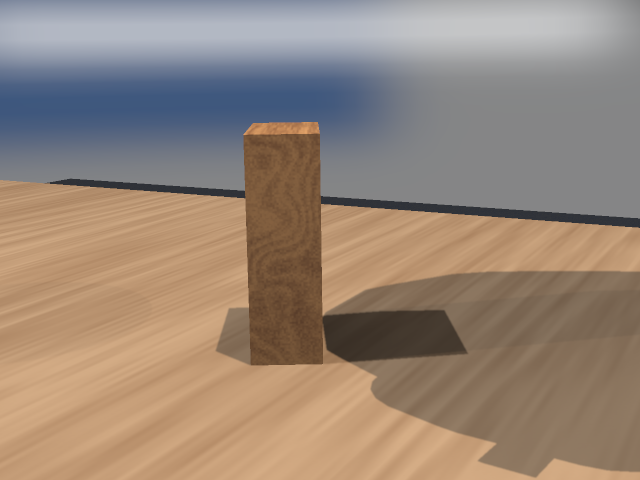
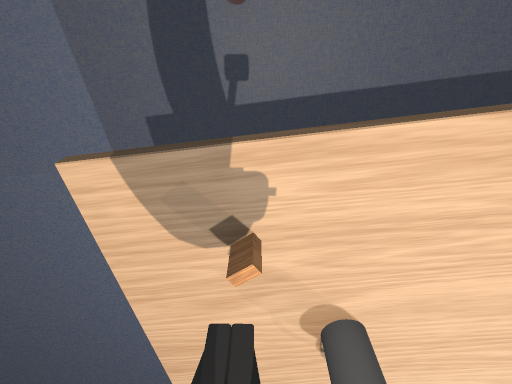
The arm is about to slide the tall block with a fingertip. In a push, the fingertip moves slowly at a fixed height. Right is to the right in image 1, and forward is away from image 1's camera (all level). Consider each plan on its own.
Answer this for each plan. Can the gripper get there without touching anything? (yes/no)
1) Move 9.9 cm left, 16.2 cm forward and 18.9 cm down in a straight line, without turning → yes
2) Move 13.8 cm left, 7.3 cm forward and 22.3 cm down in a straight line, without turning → no
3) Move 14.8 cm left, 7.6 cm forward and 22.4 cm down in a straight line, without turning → no
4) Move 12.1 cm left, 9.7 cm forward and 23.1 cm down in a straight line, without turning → no
